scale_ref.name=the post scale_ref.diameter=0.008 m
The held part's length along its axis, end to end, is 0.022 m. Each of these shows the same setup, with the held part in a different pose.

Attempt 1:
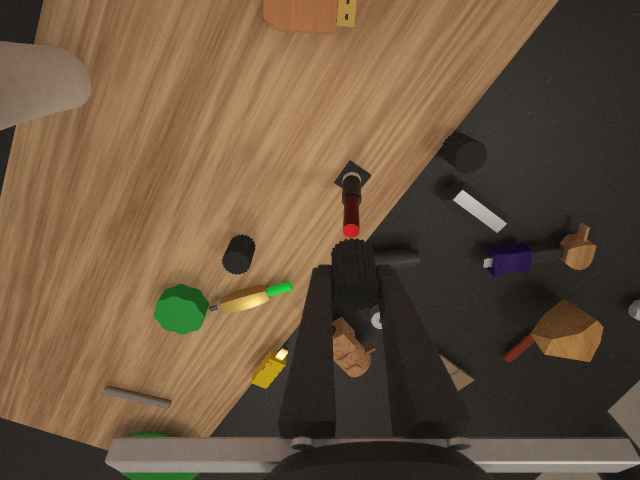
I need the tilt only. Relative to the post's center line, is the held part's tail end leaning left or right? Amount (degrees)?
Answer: Right, 4 deg
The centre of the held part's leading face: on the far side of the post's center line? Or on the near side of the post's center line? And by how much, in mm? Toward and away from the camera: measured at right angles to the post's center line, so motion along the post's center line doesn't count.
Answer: Near side, 5.6 mm
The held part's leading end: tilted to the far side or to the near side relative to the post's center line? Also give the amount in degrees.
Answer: Near side, 9 deg
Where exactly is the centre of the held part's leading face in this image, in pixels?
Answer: (352, 253)
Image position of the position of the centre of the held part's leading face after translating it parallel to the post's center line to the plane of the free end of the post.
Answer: (352, 220)
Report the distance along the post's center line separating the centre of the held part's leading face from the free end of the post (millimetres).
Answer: 24.1 mm

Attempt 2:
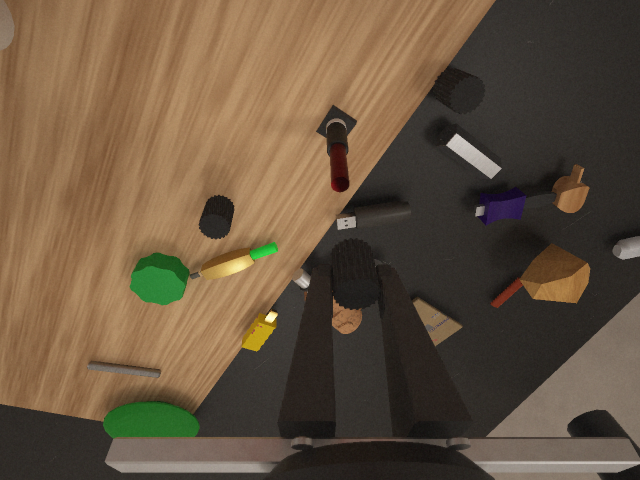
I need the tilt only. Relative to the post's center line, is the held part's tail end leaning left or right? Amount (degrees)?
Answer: Right, 2 deg
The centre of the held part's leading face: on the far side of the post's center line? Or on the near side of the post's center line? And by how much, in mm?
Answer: Far side, 17.4 mm
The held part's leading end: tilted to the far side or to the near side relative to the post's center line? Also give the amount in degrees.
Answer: Far side, 4 deg
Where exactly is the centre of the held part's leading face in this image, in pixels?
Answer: (351, 254)
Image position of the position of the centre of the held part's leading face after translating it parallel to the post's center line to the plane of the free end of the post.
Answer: (347, 215)
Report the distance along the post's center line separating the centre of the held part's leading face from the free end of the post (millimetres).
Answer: 25.0 mm

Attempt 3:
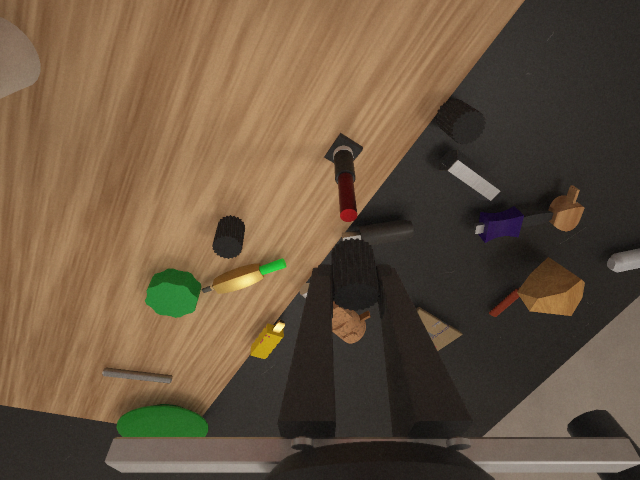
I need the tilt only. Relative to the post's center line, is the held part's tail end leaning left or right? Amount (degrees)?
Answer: 0 deg
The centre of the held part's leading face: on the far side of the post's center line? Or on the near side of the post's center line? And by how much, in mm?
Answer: 0.0 mm
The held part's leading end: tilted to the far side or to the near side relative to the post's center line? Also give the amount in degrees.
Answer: 0 deg
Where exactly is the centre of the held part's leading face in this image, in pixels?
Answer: (352, 253)
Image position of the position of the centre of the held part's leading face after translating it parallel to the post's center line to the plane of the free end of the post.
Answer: (348, 215)
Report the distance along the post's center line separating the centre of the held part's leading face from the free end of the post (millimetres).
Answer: 23.5 mm

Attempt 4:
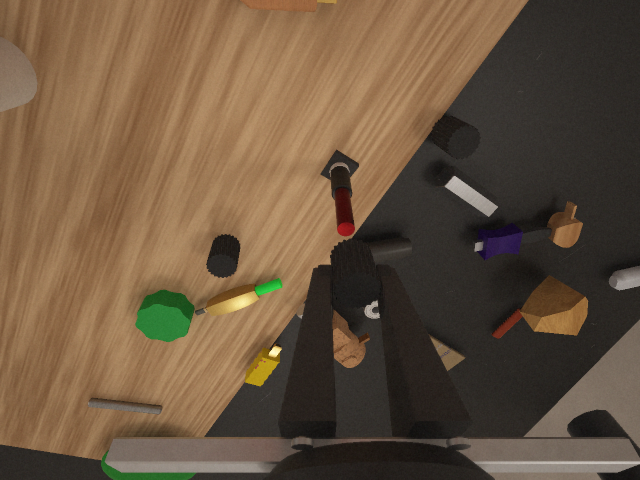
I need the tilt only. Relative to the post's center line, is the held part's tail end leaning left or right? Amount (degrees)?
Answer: Right, 2 deg
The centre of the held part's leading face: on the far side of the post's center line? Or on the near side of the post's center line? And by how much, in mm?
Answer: Far side, 1.1 mm
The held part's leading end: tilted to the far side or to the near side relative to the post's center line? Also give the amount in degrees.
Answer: Far side, 8 deg
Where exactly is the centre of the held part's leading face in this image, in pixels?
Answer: (350, 255)
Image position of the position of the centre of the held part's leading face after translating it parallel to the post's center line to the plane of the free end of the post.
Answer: (347, 231)
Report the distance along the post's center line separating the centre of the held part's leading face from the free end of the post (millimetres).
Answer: 16.4 mm

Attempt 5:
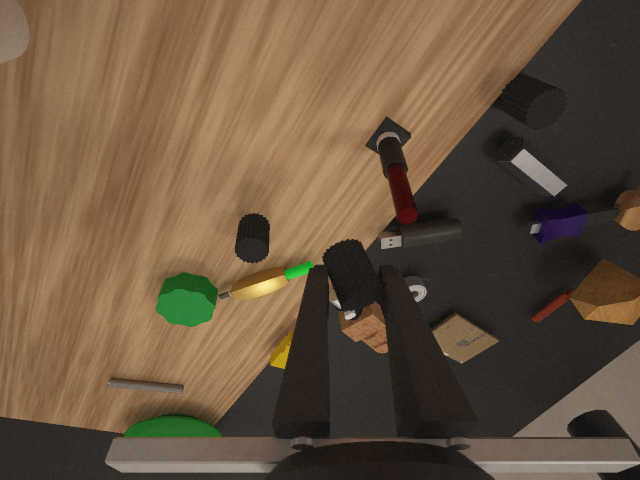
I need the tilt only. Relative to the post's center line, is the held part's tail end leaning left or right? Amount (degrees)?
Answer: Right, 16 deg
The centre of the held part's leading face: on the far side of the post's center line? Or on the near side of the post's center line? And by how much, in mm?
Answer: Far side, 10.6 mm
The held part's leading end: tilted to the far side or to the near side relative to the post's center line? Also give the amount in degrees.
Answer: Near side, 13 deg
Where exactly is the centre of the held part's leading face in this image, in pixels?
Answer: (342, 252)
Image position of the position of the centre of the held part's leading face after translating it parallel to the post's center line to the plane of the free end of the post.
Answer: (341, 245)
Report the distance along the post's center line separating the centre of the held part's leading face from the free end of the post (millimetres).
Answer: 3.7 mm

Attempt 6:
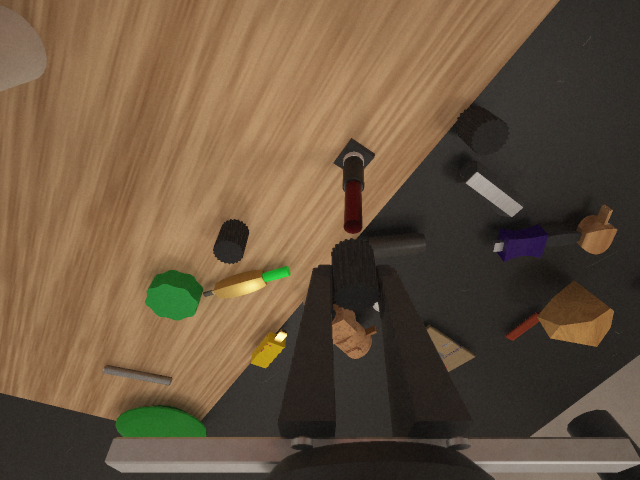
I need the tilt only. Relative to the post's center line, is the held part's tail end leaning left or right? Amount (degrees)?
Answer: Right, 4 deg
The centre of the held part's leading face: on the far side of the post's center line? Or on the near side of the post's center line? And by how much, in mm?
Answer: Far side, 3.9 mm
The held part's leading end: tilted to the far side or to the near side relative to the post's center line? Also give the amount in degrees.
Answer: Near side, 1 deg
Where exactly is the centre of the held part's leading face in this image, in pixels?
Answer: (352, 253)
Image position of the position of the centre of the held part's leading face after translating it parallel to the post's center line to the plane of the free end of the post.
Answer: (352, 233)
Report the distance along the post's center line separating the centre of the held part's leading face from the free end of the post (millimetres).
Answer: 11.7 mm

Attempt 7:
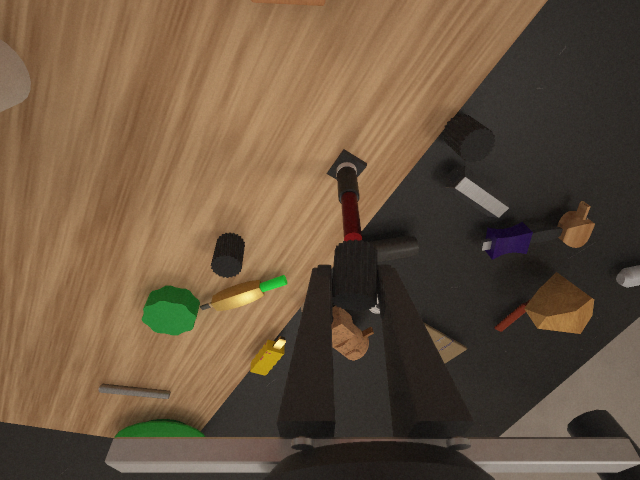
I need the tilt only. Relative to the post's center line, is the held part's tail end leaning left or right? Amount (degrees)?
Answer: Left, 7 deg
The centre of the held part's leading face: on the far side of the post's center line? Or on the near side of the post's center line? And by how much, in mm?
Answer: Near side, 4.7 mm
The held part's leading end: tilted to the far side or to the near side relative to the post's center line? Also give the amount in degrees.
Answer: Near side, 12 deg
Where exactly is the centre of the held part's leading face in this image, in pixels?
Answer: (356, 250)
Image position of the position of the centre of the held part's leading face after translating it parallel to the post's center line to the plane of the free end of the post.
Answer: (354, 231)
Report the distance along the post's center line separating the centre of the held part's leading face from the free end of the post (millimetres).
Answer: 11.6 mm

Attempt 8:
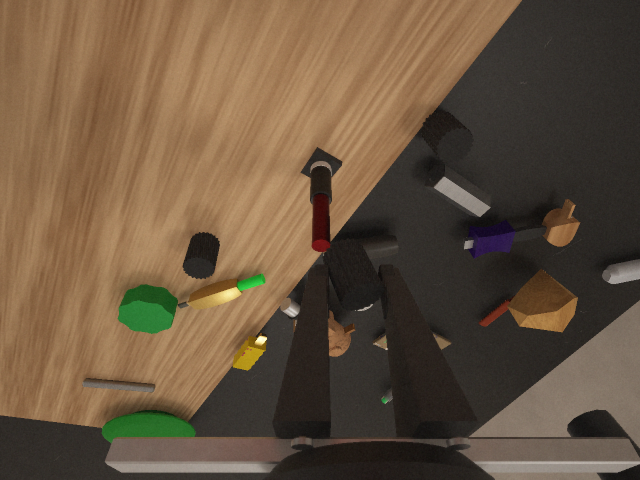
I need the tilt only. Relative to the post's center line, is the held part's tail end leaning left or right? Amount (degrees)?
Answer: Right, 17 deg
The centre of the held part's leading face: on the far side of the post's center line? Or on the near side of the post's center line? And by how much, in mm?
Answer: Near side, 1.4 mm
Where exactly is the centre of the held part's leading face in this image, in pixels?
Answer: (342, 253)
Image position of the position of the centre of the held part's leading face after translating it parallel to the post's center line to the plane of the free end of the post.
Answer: (342, 243)
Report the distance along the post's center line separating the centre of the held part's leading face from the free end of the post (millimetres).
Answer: 5.5 mm
